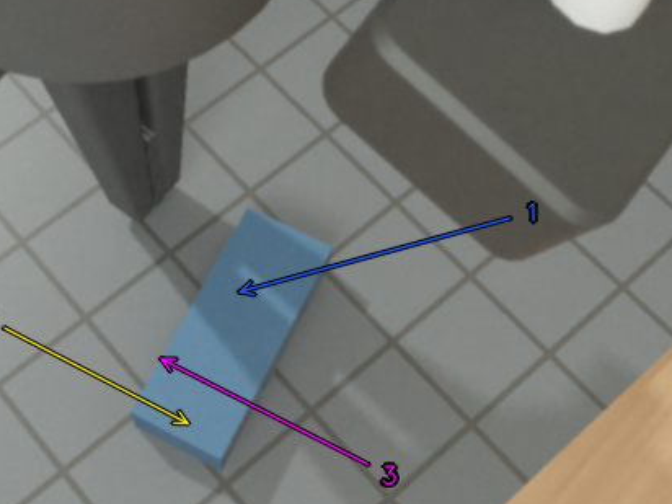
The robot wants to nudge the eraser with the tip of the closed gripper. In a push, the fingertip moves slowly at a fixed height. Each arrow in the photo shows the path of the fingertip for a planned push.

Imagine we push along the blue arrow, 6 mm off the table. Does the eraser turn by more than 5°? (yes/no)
yes
